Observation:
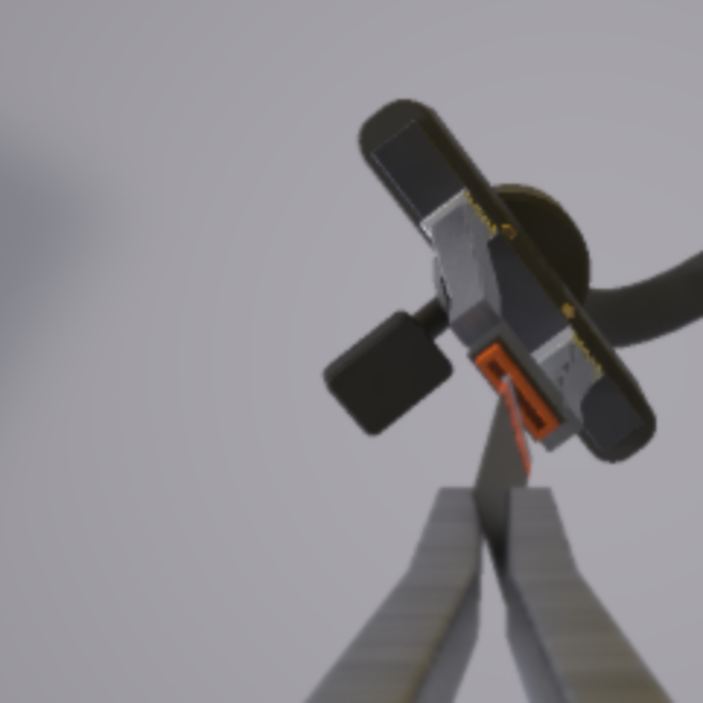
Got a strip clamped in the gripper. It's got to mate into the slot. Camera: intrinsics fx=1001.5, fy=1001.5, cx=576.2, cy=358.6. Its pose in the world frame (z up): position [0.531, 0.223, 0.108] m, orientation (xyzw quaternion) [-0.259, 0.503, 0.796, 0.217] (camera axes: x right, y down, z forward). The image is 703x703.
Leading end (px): [518, 417]
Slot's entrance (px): [517, 395]
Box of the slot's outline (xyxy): [487, 358, 547, 431]
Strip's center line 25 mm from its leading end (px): [507, 470]
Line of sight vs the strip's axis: 20 deg
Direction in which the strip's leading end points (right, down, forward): [0.02, -0.28, 0.96]
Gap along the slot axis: 23.8 mm
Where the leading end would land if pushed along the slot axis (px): [516, 385]
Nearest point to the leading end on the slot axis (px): [519, 428]
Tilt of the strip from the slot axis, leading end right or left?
Right
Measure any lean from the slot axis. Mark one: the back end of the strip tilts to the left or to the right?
left
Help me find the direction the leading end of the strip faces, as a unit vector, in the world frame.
[-0.03, 0.99, 0.14]
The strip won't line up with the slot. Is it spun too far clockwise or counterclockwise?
It's spun 22° too far clockwise.
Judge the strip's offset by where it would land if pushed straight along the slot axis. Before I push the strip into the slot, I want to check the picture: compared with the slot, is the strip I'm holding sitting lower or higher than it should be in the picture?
higher
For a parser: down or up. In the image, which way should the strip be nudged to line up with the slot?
down
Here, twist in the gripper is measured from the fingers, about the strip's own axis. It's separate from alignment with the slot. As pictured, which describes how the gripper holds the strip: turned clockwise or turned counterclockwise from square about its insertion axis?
It's held turned counterclockwise from square.
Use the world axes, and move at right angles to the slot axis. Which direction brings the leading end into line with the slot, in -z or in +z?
+z
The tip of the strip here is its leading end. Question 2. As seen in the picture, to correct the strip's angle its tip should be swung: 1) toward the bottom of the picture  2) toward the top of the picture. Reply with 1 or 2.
1
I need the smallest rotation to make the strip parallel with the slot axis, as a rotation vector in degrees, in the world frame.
[6, 0, -1]
